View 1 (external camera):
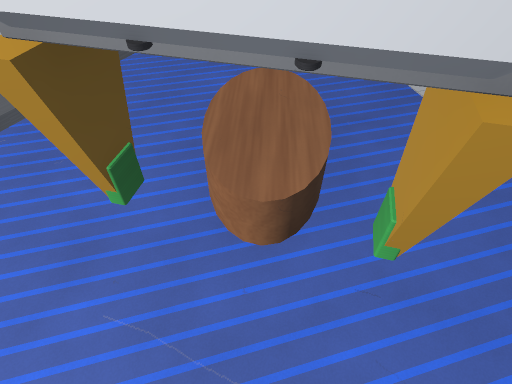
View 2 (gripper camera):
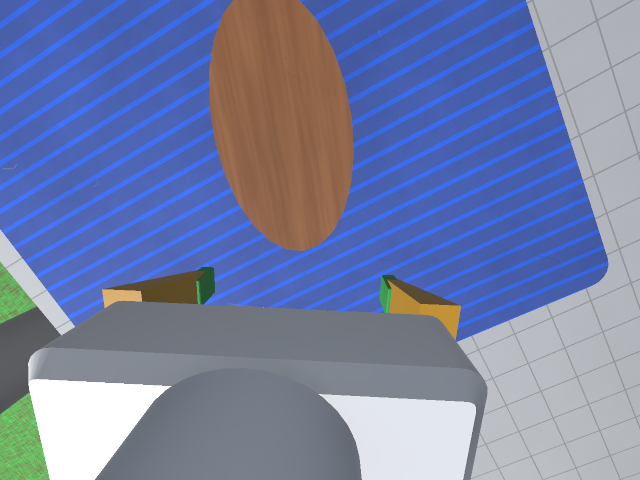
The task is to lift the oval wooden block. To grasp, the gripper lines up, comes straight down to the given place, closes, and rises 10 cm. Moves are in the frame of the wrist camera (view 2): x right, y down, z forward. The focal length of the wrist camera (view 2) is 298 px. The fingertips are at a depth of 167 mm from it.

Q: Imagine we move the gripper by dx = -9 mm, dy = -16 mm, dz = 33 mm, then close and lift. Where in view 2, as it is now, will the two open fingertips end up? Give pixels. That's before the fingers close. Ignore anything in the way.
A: (219, 250) and (357, 256)

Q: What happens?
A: A finger catches its edge, and pushes it aside.

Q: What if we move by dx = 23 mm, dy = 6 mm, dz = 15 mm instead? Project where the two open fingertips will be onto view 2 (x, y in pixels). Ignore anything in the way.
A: (260, 286) and (412, 293)

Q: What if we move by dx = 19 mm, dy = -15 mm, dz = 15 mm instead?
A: (253, 251) and (406, 258)
